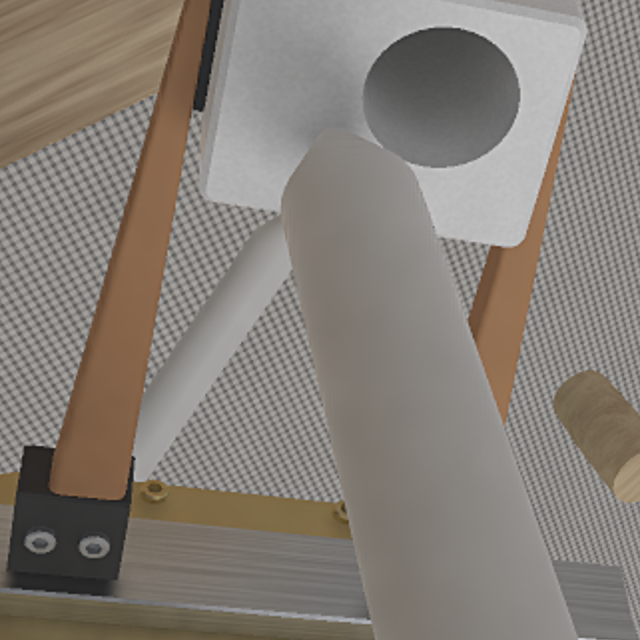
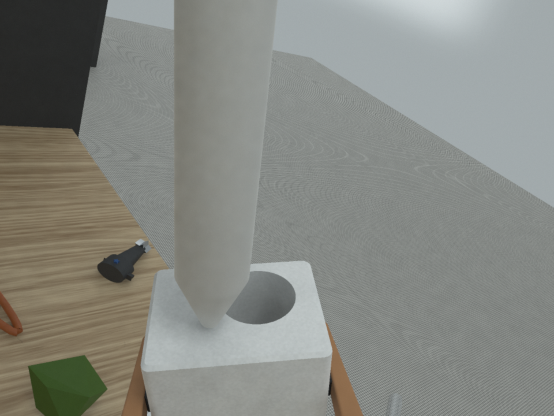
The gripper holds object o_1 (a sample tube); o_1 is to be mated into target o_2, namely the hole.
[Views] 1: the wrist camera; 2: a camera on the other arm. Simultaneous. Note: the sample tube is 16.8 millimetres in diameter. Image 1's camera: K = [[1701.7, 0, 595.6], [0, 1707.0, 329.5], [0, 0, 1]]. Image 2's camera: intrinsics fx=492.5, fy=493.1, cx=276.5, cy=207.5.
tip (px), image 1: [333, 141]
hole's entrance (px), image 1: [441, 99]
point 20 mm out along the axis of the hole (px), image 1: [457, 181]
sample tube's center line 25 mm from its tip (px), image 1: [364, 251]
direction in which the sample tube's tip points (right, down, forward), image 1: [-0.26, -0.59, 0.77]
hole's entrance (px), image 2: [257, 295]
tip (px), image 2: [209, 321]
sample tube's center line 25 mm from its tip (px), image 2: [214, 236]
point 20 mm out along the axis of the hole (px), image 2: [256, 232]
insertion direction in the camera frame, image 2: [-0.01, 0.84, 0.54]
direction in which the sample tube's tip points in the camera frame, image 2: [-0.11, 0.85, 0.52]
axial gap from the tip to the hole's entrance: 0.0004 m
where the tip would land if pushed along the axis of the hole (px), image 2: [209, 322]
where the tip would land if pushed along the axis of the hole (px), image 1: [333, 139]
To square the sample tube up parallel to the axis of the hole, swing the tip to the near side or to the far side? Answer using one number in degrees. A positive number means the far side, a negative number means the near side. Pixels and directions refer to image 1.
1
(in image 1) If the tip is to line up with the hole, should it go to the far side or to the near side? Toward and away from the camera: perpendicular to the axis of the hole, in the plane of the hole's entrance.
near side
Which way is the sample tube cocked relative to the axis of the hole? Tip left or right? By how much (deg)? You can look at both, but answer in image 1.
left, 6 degrees
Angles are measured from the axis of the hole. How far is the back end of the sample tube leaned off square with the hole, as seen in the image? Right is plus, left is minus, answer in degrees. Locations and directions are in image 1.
6°
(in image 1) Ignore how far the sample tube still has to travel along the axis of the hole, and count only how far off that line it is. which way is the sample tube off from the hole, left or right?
left
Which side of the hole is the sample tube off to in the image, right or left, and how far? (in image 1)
Left, 14.1 mm
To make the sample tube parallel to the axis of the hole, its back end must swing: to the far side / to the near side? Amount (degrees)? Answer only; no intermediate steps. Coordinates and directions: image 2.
near side, 1 degree
